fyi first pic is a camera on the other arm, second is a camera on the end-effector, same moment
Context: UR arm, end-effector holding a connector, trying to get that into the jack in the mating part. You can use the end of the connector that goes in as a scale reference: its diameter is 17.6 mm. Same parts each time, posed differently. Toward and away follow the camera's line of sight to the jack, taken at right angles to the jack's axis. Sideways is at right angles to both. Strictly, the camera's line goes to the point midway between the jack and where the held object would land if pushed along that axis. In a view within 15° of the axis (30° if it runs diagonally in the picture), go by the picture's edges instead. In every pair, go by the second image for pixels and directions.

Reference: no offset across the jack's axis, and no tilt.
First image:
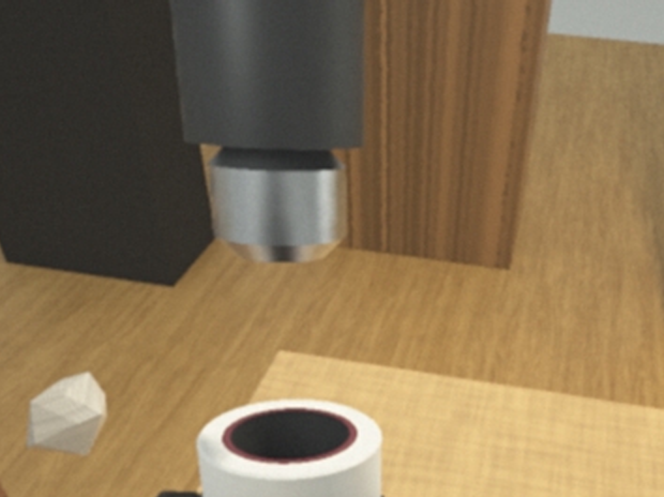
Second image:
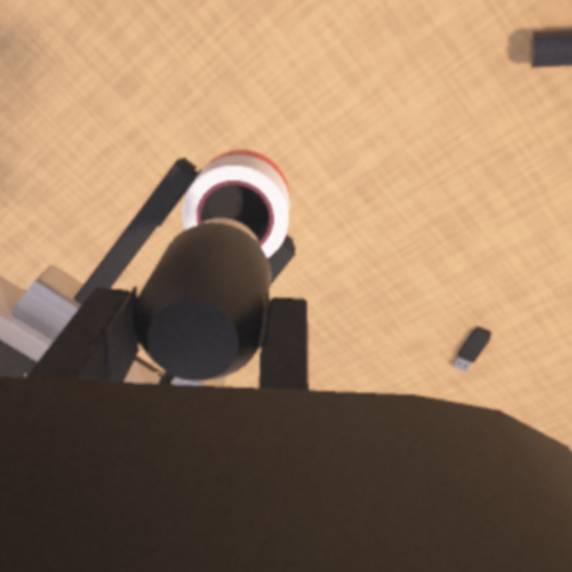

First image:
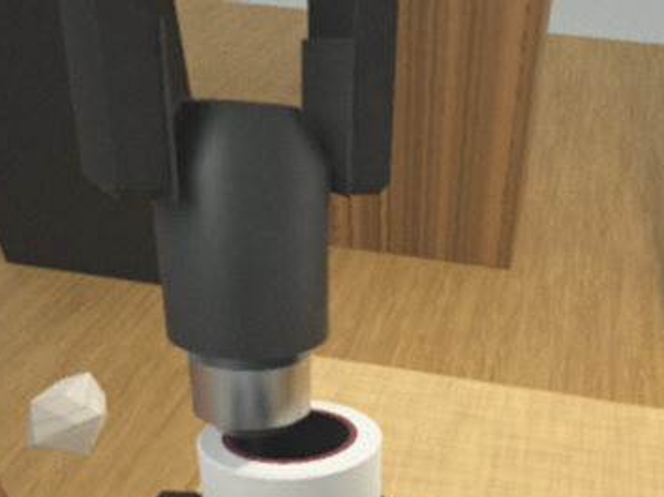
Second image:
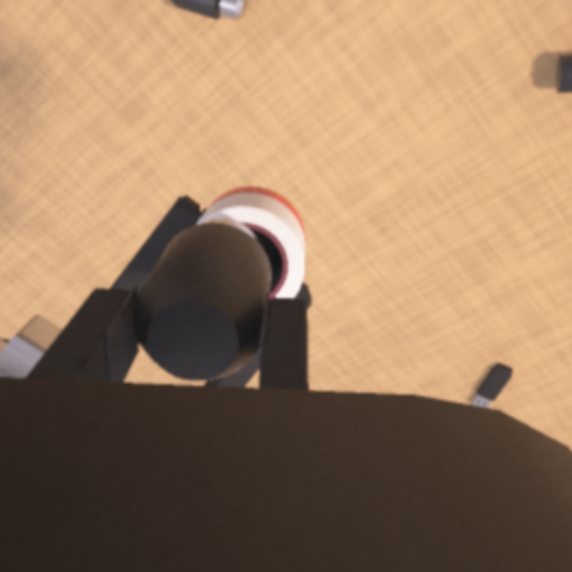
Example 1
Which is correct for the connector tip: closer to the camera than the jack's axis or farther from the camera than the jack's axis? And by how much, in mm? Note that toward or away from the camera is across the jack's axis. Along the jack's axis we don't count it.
2.0 mm closer
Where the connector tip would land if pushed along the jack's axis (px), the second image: [224, 249]

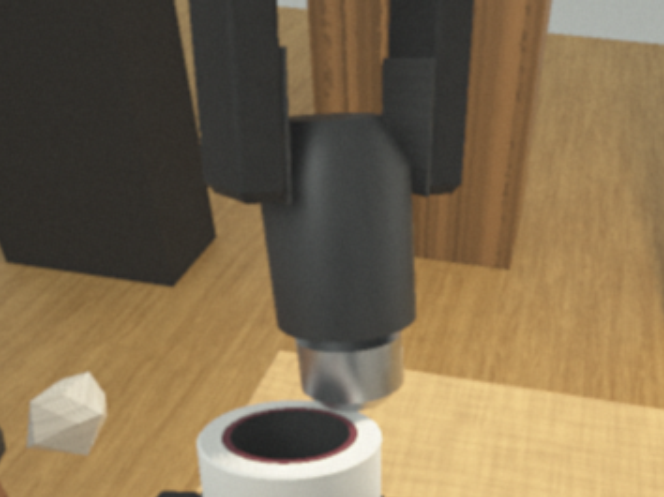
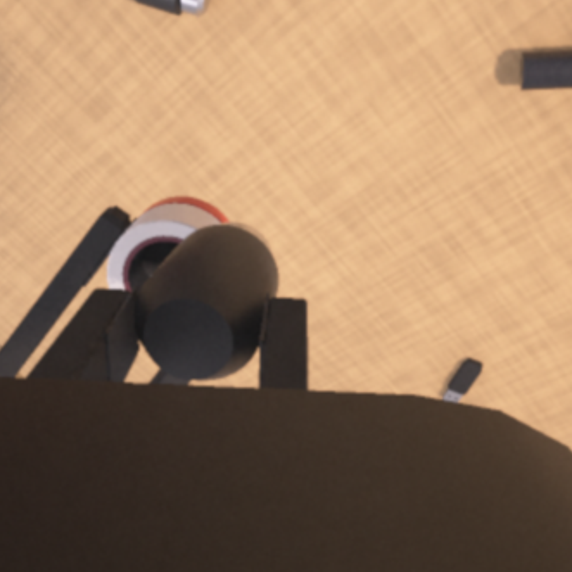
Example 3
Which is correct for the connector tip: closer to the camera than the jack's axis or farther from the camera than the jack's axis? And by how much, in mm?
11.7 mm closer
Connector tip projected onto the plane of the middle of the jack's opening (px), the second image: [237, 255]

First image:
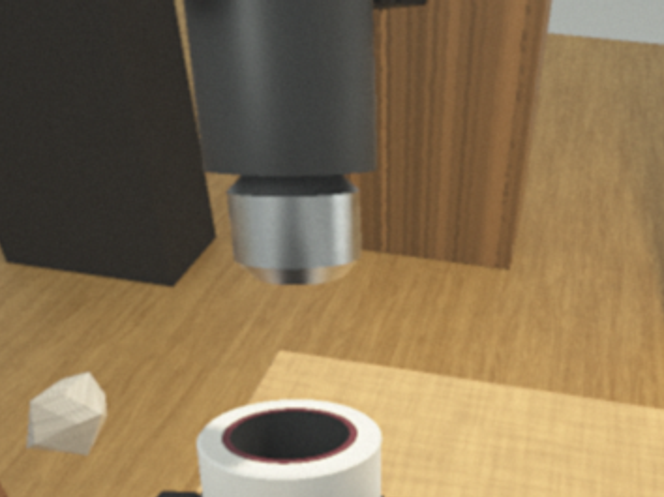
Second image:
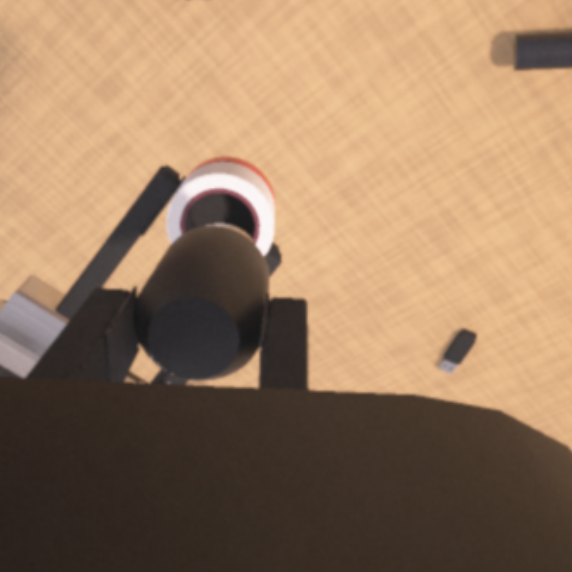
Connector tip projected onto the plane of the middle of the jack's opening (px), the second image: [230, 227]

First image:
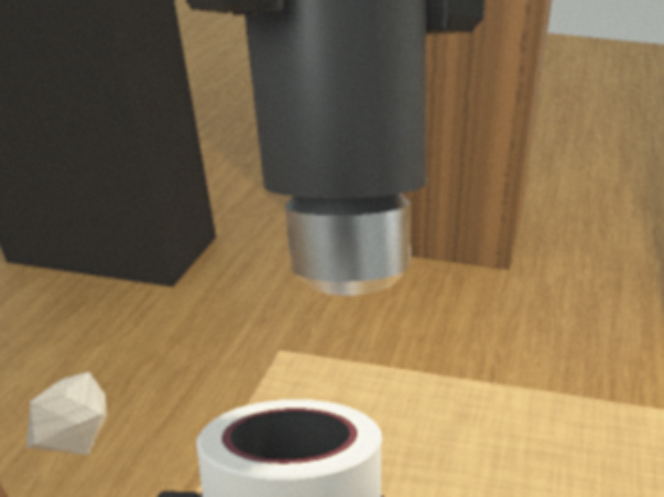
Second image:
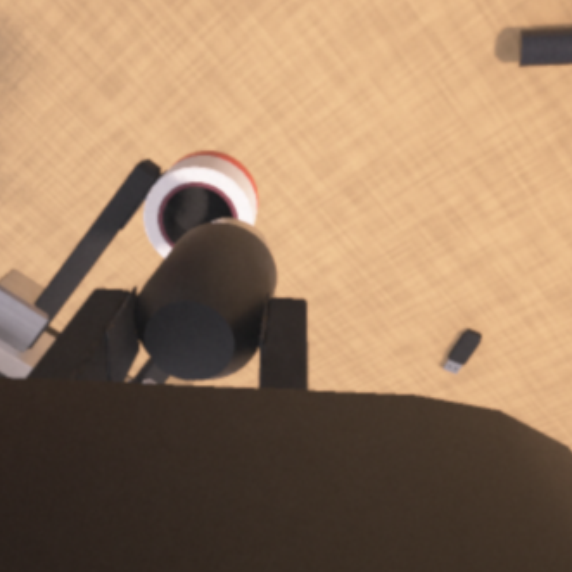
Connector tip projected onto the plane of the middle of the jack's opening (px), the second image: [242, 223]

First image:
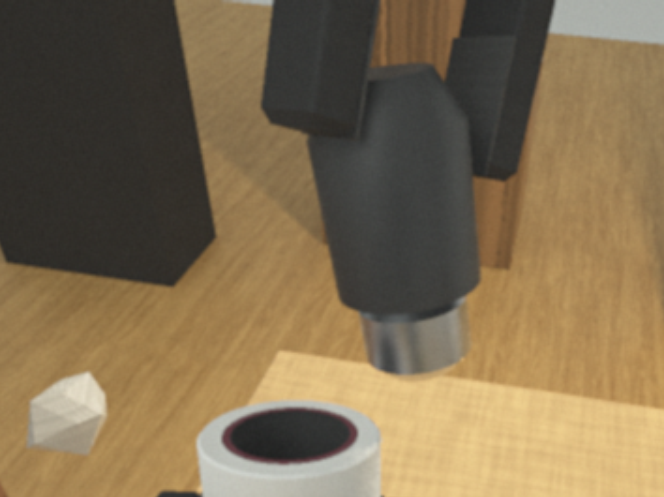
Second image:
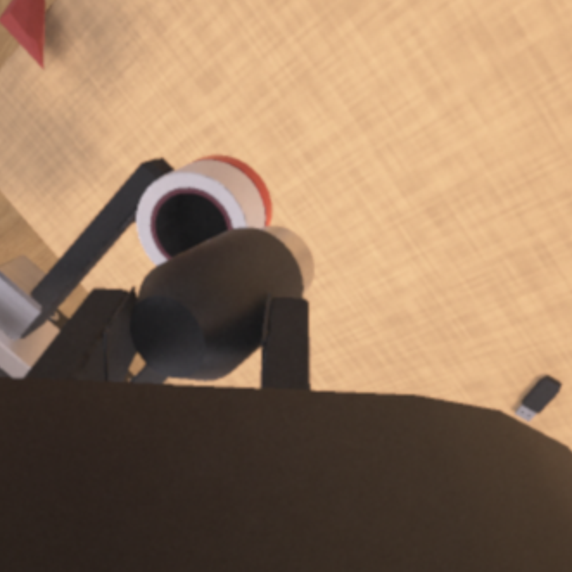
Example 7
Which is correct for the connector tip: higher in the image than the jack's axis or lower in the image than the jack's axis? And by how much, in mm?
3.8 mm lower
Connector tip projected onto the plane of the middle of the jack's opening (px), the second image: [290, 250]
